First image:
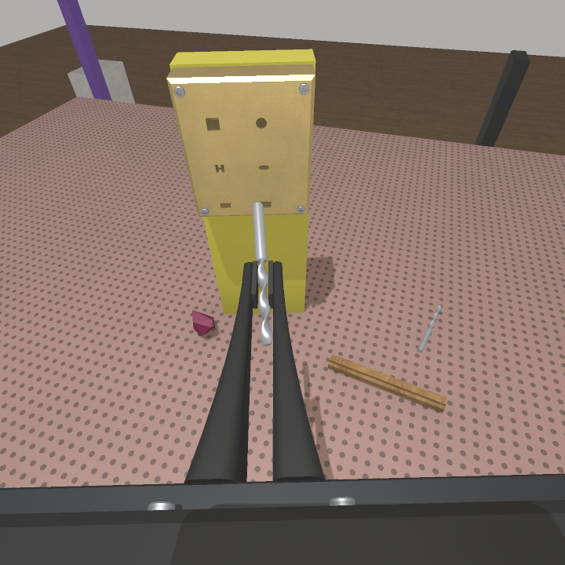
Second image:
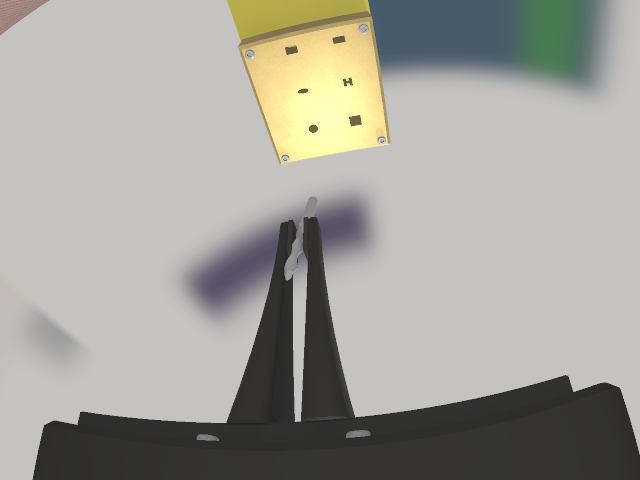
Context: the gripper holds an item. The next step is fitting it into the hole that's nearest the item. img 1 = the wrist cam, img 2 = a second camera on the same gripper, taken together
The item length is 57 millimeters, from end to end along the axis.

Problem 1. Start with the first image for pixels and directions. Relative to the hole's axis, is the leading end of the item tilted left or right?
Left
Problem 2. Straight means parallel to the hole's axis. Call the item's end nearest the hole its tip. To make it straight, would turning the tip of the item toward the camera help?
No
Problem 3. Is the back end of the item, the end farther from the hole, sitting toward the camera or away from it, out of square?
Away from it
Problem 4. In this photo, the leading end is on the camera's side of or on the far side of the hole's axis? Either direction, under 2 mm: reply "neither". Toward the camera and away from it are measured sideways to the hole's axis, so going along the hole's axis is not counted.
Far side
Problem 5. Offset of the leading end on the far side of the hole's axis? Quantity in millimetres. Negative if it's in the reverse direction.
2.8
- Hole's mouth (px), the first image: (261, 123)
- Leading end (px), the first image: (257, 204)
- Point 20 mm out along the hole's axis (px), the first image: (260, 140)
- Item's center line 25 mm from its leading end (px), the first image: (261, 260)
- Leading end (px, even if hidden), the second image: (312, 200)
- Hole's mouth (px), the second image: (313, 128)
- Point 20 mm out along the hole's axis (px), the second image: (313, 146)
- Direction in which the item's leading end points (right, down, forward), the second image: [0.11, -0.49, 0.86]
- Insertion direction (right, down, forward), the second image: [-0.02, -0.73, 0.68]
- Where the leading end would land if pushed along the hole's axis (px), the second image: (312, 124)
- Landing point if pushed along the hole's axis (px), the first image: (261, 128)
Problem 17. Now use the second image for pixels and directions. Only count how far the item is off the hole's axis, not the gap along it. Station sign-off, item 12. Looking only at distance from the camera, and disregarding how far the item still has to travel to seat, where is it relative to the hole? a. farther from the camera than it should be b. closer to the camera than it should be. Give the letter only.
b
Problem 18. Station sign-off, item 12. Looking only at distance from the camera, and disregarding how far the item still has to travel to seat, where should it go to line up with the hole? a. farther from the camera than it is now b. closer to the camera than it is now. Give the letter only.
a
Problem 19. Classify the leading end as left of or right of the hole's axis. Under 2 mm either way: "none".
none
